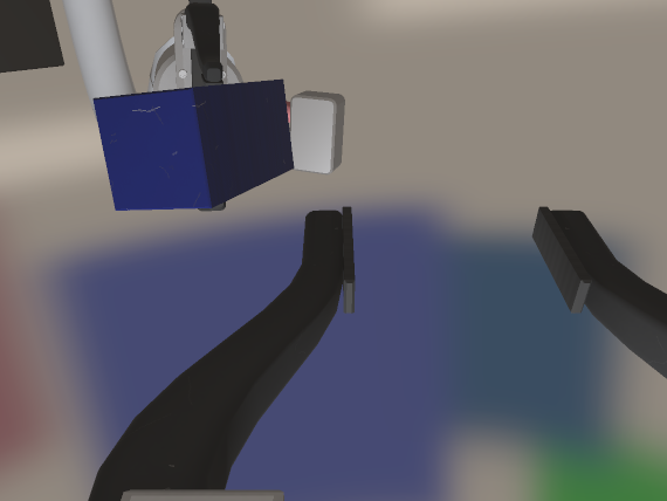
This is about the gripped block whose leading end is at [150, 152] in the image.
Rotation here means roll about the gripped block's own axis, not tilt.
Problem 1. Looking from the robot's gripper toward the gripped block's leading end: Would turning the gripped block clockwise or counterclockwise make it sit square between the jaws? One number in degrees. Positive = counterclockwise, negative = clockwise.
10.9
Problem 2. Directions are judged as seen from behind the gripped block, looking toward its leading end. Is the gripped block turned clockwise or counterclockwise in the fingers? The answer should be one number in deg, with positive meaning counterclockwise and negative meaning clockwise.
-10.9
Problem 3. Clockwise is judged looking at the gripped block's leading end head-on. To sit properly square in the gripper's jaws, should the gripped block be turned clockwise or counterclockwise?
Clockwise
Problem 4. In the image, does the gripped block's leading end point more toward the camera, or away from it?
Toward
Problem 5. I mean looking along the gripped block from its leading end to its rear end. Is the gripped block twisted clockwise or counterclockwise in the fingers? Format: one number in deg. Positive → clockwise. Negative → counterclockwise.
-10.9
